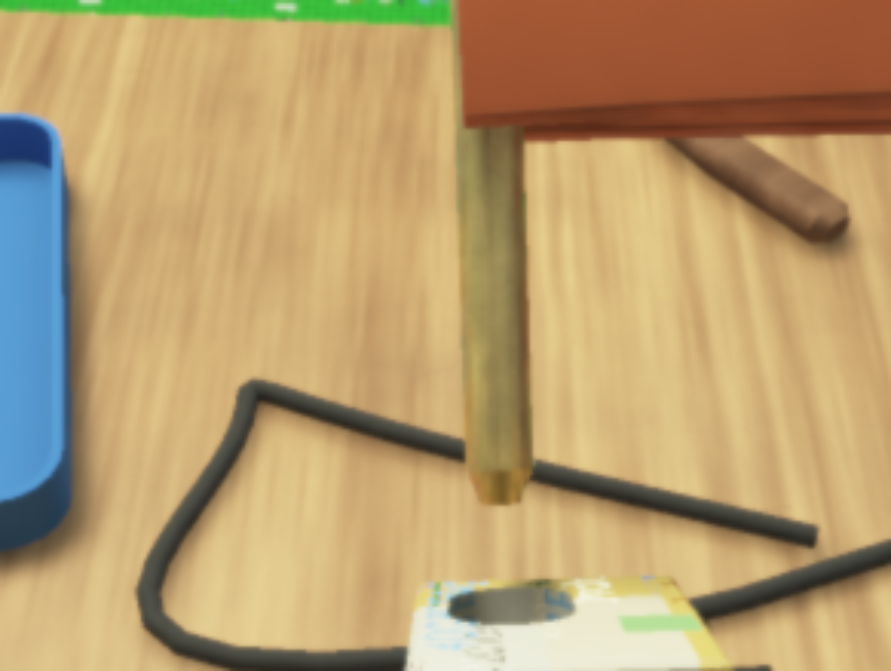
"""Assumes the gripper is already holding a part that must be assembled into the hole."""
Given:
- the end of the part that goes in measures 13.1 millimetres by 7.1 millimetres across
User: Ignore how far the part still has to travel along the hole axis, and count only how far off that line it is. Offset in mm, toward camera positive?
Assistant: -10.5 mm
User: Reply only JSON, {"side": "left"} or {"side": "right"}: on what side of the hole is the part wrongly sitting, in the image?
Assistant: {"side": "left"}
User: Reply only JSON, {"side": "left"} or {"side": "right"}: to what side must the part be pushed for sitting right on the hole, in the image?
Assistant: {"side": "right"}
